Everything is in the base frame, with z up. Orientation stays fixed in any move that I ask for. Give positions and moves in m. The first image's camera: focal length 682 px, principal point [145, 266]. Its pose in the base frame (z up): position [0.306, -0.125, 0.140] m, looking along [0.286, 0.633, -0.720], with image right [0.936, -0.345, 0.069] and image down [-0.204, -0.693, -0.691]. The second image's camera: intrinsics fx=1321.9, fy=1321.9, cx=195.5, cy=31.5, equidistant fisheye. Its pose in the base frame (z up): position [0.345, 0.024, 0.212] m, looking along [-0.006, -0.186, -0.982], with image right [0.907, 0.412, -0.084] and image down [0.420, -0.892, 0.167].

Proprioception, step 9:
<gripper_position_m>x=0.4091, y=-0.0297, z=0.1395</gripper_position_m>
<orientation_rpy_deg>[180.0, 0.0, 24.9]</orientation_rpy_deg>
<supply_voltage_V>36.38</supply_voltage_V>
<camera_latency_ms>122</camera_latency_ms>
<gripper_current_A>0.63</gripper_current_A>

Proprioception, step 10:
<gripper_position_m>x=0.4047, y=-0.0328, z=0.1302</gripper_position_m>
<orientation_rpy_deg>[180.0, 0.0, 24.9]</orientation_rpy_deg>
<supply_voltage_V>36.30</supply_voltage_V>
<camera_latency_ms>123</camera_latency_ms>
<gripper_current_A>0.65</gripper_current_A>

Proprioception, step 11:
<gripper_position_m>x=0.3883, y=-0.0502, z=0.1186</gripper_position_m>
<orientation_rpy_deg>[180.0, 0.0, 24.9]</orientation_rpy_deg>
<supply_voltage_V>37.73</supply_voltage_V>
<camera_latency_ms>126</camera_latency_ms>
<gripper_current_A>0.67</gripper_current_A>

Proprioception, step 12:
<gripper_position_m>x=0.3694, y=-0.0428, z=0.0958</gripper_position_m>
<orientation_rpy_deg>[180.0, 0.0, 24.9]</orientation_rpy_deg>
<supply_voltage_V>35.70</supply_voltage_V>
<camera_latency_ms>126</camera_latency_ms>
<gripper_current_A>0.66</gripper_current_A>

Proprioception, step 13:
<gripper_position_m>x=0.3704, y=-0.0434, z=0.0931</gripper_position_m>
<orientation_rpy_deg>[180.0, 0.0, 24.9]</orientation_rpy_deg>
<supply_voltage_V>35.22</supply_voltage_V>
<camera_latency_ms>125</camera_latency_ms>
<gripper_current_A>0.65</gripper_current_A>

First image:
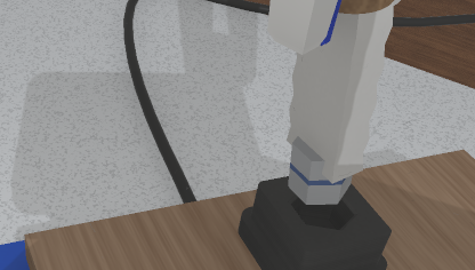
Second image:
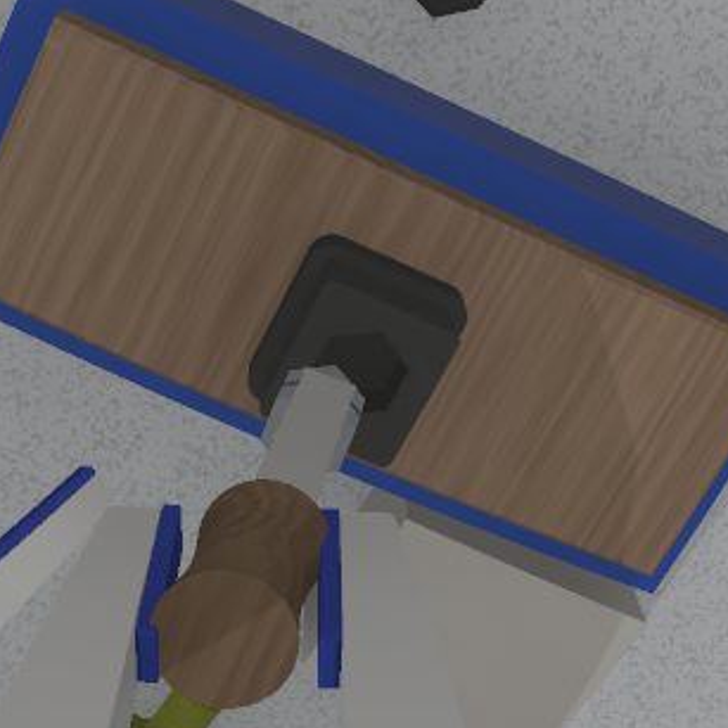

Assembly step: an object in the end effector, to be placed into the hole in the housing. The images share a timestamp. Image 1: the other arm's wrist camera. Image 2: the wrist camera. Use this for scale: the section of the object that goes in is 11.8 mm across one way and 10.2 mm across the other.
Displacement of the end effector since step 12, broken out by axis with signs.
x=0.0010, y=-0.0006, z=-0.0027
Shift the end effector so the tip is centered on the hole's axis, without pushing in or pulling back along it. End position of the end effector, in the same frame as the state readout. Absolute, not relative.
x=0.3751, y=-0.0412, z=0.0931
